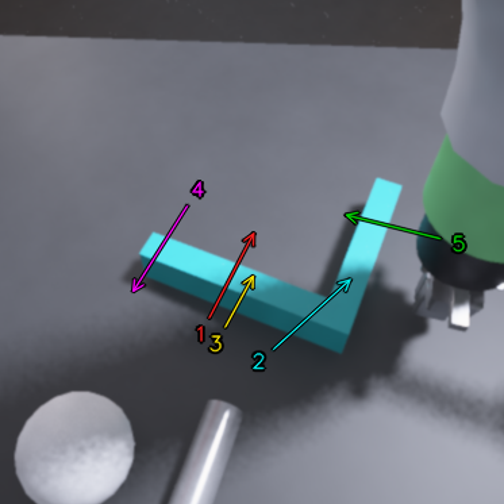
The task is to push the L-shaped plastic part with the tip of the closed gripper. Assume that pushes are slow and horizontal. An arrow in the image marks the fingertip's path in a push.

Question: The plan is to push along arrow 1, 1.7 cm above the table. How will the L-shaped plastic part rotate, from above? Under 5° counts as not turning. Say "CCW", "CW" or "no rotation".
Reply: CW
